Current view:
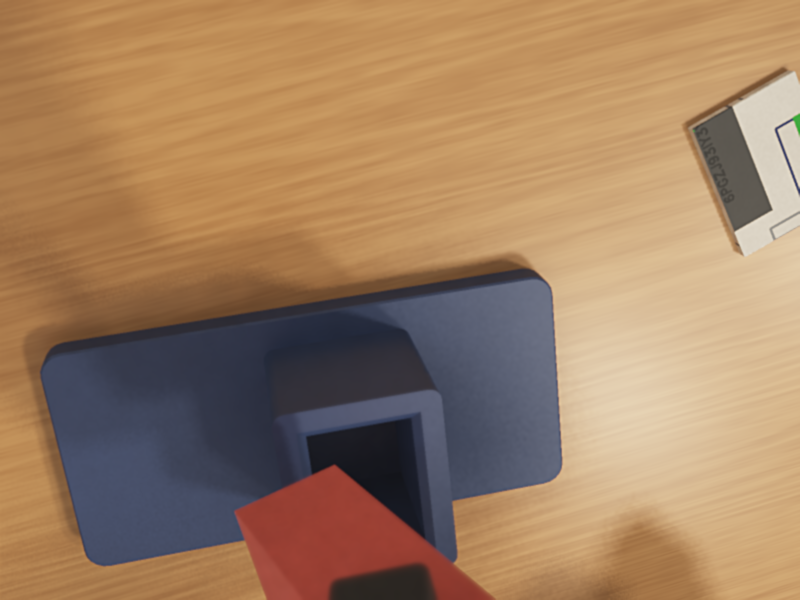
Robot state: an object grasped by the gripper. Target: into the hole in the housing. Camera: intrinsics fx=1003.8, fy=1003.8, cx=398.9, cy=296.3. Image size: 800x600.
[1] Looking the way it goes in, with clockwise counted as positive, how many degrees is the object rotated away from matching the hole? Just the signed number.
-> -8.2
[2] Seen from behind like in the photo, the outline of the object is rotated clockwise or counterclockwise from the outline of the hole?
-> counterclockwise
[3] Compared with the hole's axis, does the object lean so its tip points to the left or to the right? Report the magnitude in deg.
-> left, 15.4°
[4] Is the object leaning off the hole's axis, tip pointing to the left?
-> yes
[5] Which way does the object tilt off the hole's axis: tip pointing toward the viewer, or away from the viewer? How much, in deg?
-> away, 7.4°
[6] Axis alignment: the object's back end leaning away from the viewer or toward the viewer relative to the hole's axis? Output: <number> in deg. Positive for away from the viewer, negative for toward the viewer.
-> -7.4
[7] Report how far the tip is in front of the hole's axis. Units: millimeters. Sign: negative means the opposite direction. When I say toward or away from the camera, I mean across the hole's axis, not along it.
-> -0.1
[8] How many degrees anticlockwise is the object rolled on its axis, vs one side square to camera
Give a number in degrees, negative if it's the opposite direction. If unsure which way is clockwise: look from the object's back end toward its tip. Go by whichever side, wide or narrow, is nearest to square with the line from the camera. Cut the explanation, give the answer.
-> -19.3
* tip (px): (307, 551)
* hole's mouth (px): (368, 494)
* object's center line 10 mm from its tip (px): (327, 574)
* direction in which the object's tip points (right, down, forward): [-0.40, -0.14, 0.91]
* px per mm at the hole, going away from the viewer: 4.9
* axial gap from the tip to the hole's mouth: 12.9 mm
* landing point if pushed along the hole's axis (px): (301, 511)
